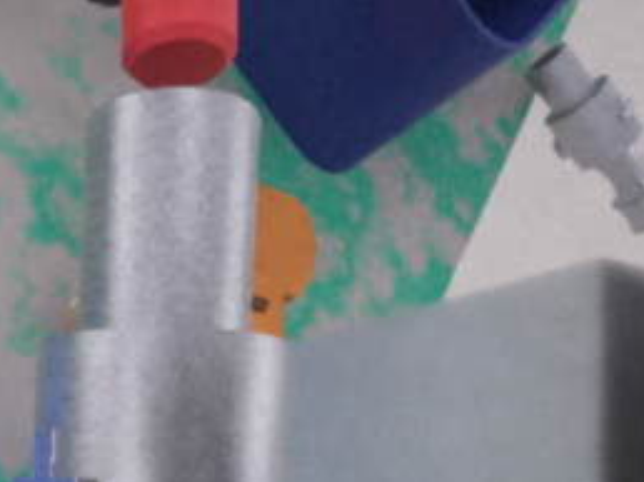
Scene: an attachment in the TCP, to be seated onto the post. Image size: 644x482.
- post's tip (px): (178, 66)
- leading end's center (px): (170, 124)
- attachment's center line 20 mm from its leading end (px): (162, 315)
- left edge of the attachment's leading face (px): (84, 128)
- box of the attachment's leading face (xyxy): [85, 84, 260, 156]
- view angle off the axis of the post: 61°
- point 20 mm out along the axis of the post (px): (179, 256)
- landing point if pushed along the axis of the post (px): (170, 73)
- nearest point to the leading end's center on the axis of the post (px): (178, 117)
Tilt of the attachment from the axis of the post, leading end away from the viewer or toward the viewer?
toward
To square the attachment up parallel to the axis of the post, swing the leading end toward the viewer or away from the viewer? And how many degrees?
4° away
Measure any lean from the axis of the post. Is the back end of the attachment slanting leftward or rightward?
It slants leftward.
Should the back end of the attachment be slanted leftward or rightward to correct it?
It should be slanted rightward.
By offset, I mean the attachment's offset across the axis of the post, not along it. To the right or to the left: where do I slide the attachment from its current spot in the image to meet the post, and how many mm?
To the right, 1 mm
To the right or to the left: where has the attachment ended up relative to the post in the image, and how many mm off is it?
To the left, 1 mm
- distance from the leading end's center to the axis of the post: 1 mm
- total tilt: 5°
